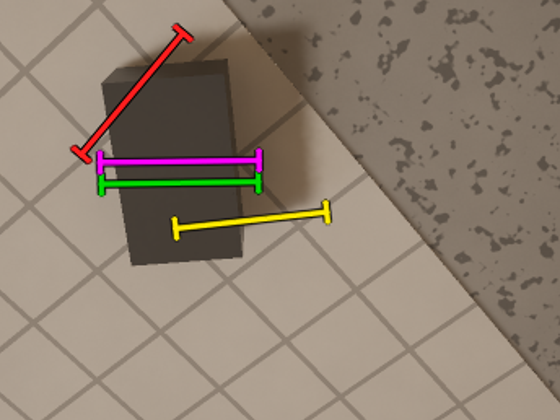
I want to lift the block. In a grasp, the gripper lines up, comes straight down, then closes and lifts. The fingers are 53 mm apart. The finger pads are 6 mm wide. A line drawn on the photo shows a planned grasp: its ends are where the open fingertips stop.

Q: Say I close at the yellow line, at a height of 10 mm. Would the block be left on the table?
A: Yes
